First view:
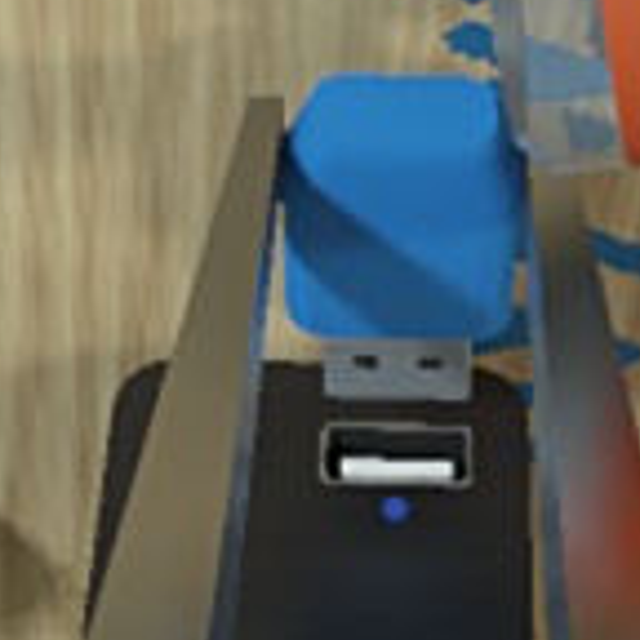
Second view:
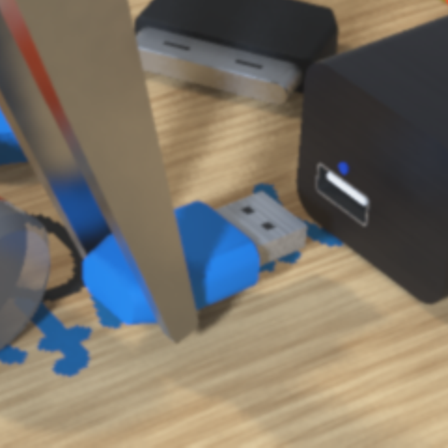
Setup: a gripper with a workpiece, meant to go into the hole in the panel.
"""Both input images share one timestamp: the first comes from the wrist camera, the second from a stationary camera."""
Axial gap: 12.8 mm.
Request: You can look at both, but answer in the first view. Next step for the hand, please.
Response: It's lined up and straight, so push it straight in.
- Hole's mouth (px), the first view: [396, 454]
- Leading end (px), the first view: [397, 376]
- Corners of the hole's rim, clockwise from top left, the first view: [326, 426], [468, 430], [468, 482], [323, 479]
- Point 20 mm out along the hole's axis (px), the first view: [400, 328]
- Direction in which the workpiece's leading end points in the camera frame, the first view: [-0.02, 0.72, 0.69]
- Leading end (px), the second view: [283, 218]
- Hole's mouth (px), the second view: [342, 194]
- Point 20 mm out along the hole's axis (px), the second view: [249, 232]
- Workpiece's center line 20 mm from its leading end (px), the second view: [187, 257]
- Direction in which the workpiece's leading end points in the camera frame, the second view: [0.80, -0.25, 0.55]
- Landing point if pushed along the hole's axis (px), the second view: [342, 194]
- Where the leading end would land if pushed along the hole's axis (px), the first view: [395, 454]
